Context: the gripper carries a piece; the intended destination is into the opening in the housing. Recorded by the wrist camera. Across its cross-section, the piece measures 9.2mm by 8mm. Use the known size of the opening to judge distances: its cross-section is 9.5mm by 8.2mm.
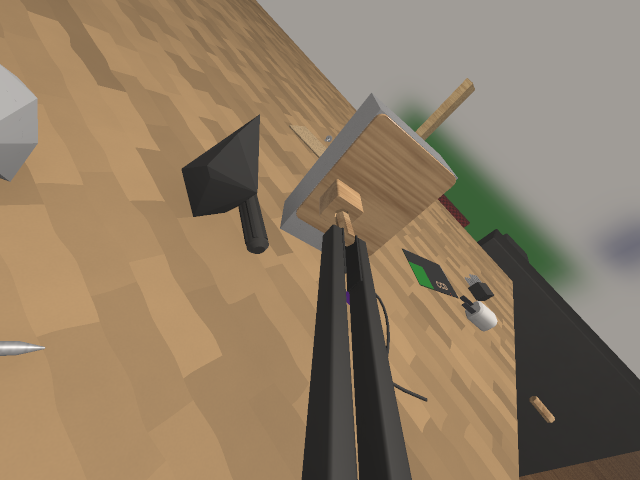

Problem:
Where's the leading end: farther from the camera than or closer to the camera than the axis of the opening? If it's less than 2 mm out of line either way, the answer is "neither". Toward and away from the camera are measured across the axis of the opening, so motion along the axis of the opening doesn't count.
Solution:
neither
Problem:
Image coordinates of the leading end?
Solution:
(341, 217)
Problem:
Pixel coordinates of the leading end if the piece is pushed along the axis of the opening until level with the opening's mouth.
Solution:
(341, 214)
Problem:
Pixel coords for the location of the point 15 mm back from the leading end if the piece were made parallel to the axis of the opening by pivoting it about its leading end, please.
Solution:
(343, 231)
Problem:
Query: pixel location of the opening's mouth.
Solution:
(341, 214)
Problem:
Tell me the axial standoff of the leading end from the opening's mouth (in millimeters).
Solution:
3
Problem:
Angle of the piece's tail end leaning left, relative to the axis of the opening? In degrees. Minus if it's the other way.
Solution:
-5
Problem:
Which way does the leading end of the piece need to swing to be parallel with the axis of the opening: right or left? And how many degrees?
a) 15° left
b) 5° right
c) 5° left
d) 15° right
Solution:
b
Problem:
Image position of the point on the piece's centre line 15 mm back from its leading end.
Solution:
(345, 230)
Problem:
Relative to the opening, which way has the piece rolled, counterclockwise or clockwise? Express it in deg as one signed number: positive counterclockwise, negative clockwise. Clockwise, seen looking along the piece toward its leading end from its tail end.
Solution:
3
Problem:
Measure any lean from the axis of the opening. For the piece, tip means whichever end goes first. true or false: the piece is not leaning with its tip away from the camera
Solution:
false
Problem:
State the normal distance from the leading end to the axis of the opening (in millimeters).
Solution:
0
